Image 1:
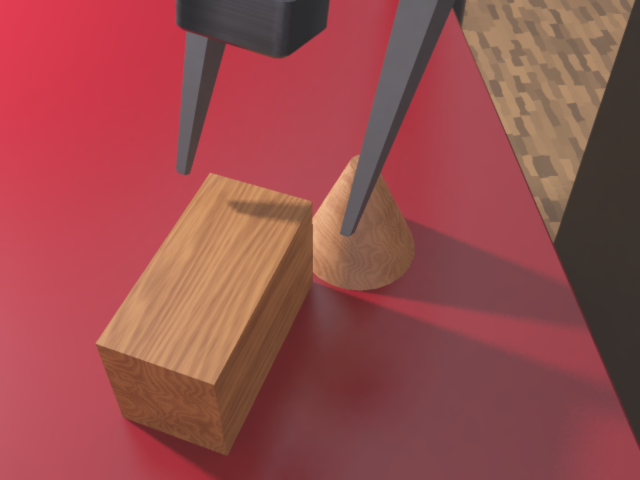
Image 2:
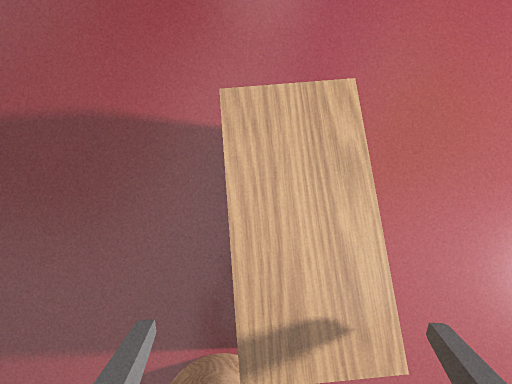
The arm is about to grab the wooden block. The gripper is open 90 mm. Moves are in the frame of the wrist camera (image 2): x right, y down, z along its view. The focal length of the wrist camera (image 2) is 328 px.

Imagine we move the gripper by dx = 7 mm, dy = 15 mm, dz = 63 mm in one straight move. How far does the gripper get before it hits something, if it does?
All the way

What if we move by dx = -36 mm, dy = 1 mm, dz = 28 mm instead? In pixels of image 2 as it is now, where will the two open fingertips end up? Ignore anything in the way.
(90, 300) and (307, 302)
